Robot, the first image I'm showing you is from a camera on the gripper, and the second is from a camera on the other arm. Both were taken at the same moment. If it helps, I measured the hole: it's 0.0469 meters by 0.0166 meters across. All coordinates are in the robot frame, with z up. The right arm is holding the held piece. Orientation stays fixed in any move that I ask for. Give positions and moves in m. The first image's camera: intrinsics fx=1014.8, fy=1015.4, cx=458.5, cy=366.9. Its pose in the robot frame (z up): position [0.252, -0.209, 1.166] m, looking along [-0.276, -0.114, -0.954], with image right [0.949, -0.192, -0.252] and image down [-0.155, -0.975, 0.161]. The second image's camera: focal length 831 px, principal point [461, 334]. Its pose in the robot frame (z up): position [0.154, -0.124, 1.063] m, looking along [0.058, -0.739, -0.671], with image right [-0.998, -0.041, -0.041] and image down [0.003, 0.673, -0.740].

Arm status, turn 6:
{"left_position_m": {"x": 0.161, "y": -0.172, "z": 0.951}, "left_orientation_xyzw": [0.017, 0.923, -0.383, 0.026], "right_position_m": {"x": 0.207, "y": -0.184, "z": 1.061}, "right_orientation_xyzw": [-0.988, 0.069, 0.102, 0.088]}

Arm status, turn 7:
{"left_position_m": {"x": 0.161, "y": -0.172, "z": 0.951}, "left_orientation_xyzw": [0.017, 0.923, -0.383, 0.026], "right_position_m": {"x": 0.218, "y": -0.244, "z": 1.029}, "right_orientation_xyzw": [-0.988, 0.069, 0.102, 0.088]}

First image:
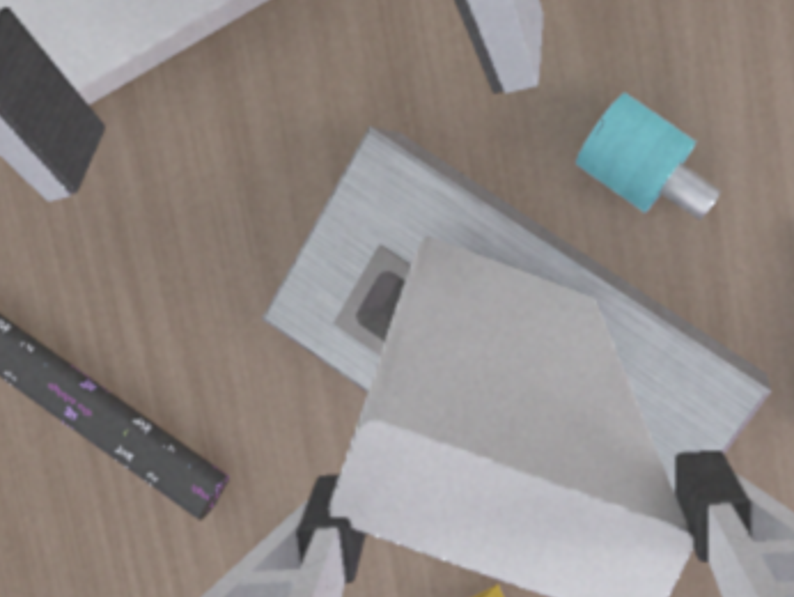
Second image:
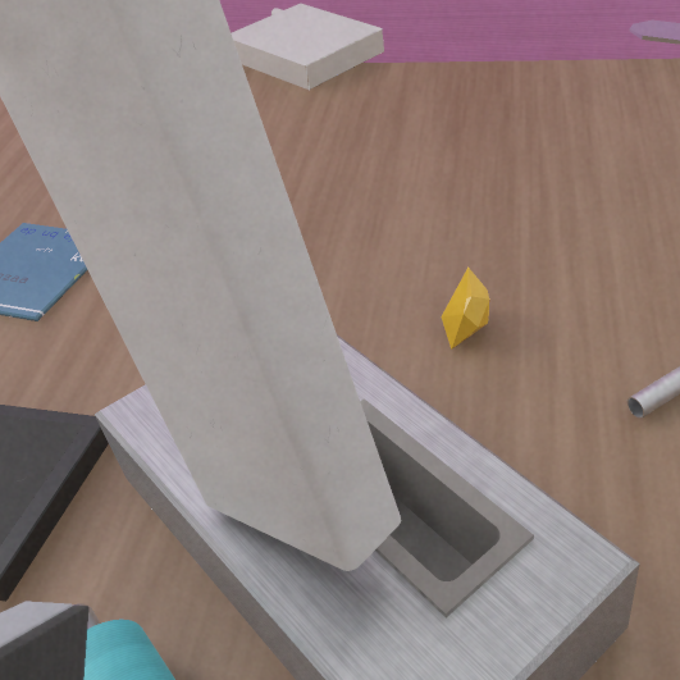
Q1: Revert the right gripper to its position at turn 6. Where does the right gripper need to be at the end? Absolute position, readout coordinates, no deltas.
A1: {"x": 0.207, "y": -0.184, "z": 1.061}

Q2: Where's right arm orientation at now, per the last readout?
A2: [-0.988, 0.069, 0.102, 0.088]

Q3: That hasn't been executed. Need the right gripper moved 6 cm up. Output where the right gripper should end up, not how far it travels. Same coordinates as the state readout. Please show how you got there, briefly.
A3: Now at {"x": 0.218, "y": -0.244, "z": 1.029}
Move by {"x": 0.000, "y": 0.000, "z": 0.060}
x: 0.218 + 0.000 = 0.218
y: -0.244 + 0.000 = -0.244
z: 1.029 + 0.060 = 1.089
So: {"x": 0.218, "y": -0.244, "z": 1.089}
